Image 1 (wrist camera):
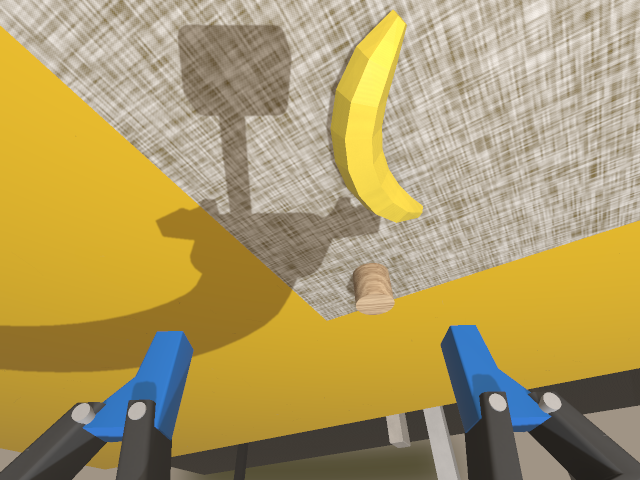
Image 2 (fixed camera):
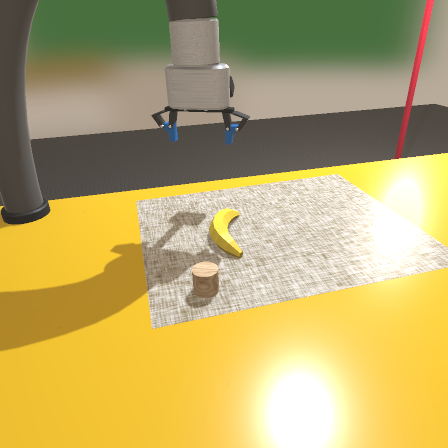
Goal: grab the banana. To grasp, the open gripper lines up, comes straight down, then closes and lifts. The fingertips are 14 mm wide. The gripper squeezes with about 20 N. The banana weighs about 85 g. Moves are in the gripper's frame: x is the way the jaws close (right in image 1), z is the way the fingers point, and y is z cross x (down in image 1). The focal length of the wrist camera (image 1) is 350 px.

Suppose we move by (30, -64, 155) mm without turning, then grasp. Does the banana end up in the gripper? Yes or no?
No
